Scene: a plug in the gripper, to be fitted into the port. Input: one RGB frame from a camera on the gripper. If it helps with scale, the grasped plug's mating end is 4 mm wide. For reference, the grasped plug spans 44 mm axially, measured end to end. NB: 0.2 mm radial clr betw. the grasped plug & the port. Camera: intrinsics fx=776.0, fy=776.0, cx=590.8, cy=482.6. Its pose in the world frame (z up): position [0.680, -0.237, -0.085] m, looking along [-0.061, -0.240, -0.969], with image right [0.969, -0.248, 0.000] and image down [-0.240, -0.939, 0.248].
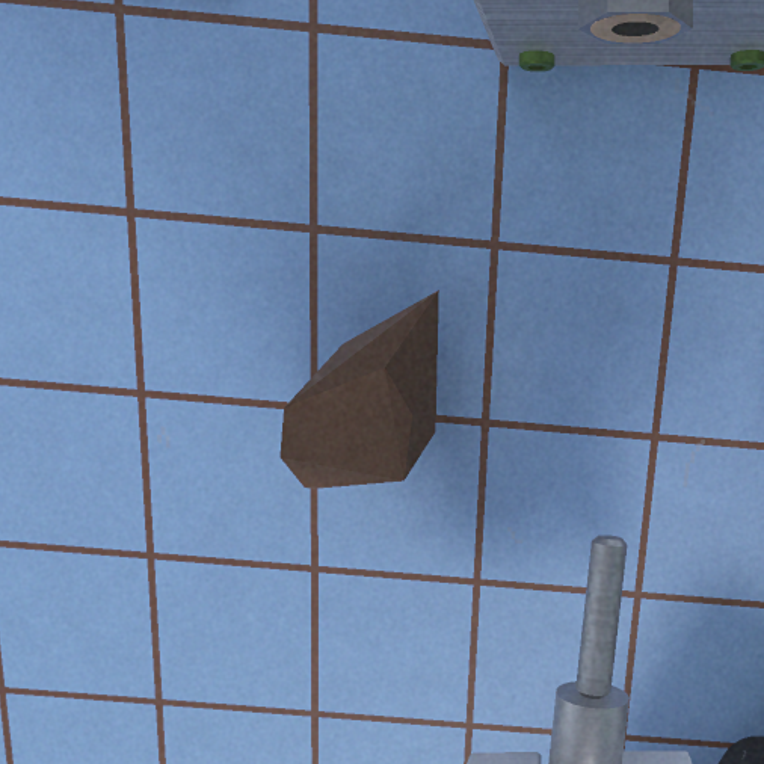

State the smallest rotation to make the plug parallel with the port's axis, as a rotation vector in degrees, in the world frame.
[9, -2, 6]

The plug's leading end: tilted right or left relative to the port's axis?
Right

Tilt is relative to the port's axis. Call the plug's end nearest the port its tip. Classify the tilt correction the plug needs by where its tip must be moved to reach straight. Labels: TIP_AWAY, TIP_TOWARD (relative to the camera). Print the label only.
TIP_TOWARD

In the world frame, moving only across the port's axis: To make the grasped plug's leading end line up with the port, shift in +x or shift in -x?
+x

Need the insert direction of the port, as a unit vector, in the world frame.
[0.24, 0.97, 0.00]

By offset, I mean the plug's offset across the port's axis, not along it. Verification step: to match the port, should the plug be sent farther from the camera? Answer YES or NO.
NO

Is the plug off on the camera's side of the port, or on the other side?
the other side
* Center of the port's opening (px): (635,28)
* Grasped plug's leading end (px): (610,537)
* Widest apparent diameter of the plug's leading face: 25 px
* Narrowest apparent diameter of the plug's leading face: 4 px
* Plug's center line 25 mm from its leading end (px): (586,753)
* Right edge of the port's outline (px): (659,28)
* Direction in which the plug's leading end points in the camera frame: [0.11, -0.99, -0.09]
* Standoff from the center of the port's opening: 50.3 mm
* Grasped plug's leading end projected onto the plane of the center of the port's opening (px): (611,31)
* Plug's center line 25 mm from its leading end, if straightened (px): (609,737)
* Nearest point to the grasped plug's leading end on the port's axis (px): (630,539)
